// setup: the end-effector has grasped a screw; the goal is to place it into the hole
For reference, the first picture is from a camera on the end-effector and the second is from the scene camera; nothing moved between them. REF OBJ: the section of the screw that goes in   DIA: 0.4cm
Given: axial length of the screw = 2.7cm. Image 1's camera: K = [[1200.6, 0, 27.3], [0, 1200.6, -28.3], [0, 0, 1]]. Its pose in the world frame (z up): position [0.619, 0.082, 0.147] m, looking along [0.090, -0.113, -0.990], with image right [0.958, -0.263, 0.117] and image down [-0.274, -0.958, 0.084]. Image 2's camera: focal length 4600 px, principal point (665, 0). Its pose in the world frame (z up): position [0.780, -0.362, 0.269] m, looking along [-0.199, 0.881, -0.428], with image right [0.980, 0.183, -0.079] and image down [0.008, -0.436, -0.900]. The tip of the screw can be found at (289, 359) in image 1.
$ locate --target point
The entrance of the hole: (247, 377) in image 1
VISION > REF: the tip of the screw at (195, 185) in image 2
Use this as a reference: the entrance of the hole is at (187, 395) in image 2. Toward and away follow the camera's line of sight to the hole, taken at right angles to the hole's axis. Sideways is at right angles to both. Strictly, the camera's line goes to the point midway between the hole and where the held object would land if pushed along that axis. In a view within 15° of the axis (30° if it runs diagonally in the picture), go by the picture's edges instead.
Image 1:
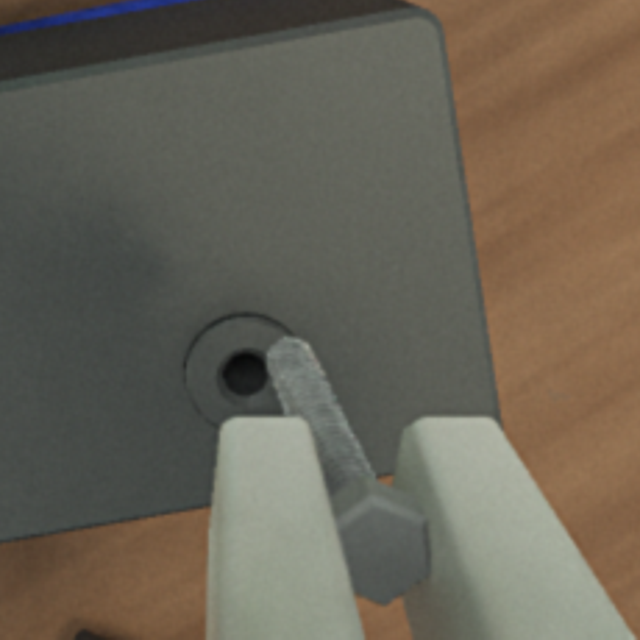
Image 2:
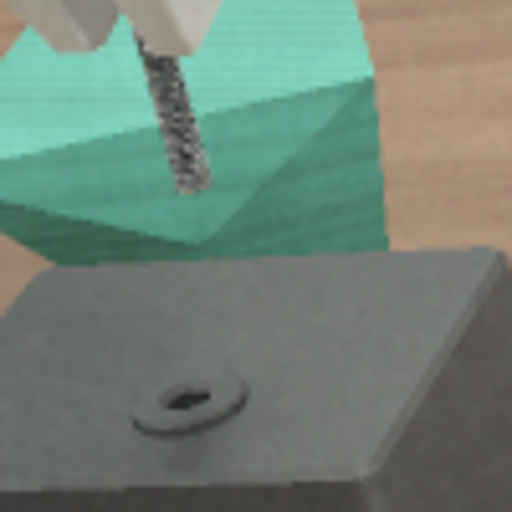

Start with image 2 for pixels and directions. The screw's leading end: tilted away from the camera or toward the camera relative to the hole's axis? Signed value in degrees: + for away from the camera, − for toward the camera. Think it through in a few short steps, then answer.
Leading end at (195, 185)
10 mm back along its center line: (170, 98)
If it were straight, that would be at (171, 98)
The difference has a component of 0.6 px away from the camera
At about 3.85 px/mm, that's 0.6 / 3.85 = 0.2 mm
Its tail end leans asin(0.2 / 10) = 1° that way, so its leading end points toward the camera
Final answer: -1

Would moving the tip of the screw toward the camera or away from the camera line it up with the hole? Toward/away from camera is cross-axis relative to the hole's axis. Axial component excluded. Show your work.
Image 2: leading end at (195, 185), hole at (187, 395)
Image 1: leading end at (289, 359), hole at (247, 377)
Let g be the gap along the axis, d the offset away from image 2's camera, and s the offset to the right in image 2
s ≈ 6.2 mm
In image 2 it looks 20.4 mm out along the axis: 0.9 g + 0.45 d = 20.4
In image 1 it looks -0.1 mm out along the axis: 0.45 g - 0.86 d - 0.24 s = -0.1
Solving: g = 18.6 mm, d = 8.1 mm
Final answer: toward

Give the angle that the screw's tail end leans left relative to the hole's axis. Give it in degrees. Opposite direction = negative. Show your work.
Leading end at (195, 185)
10 mm back along its center line: (170, 98)
If it were straight, that would be at (171, 98)
The difference has a component of 1.5 px left
At about 9.94 px/mm, that's 1.5 / 9.94 = 0.2 mm
Its tail end leans asin(0.2 / 10) = 1° that way, so its leading end points right
Final answer: 1

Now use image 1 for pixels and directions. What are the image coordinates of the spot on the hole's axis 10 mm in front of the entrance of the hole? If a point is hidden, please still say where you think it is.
(267, 426)

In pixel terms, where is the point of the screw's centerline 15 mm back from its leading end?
(331, 451)

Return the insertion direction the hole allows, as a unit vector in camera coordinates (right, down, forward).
[0.00, -0.11, 0.99]

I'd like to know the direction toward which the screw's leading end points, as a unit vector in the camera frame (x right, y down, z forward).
[0.02, -0.10, 0.99]

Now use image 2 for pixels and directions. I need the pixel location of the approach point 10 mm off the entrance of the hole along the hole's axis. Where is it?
(164, 309)

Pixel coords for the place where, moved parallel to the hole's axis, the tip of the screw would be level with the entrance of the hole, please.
(237, 345)

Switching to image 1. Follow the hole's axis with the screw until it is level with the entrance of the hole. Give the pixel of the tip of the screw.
(248, 277)
